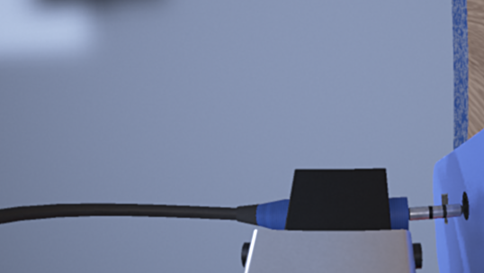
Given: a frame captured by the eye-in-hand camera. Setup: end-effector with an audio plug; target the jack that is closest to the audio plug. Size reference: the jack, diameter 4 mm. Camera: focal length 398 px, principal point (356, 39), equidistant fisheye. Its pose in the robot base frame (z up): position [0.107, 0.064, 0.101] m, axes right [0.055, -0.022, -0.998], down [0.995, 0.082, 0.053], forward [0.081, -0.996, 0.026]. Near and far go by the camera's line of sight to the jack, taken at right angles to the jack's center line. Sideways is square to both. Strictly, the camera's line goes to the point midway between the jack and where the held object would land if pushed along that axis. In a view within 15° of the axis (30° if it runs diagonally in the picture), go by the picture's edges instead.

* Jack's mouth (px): (465, 205)
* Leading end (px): (461, 209)
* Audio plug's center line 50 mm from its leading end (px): (268, 215)
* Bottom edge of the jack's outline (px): (466, 213)
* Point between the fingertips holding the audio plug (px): (342, 203)
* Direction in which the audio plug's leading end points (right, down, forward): [1.00, -0.05, -0.05]
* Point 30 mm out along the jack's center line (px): (343, 214)
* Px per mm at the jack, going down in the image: 3.9
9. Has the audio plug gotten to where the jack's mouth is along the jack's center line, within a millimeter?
Yes
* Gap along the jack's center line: 0.2 mm
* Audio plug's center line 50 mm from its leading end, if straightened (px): (267, 217)
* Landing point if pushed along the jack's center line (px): (462, 209)
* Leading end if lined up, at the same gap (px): (464, 206)
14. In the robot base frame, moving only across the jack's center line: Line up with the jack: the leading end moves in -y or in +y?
+y
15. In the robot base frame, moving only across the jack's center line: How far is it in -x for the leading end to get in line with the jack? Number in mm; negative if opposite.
2.8
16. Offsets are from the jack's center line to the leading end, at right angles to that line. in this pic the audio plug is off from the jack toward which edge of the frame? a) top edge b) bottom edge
b
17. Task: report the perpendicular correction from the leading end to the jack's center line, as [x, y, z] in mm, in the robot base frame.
[-2.8, 3.1, 0.0]
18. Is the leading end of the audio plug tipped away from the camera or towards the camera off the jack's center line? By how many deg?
Towards, 1°
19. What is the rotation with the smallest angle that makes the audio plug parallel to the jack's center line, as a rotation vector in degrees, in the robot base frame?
[-1, 0, 0]
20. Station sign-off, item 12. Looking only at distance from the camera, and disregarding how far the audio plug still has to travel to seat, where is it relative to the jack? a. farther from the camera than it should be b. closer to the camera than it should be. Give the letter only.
a
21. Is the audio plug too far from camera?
Yes
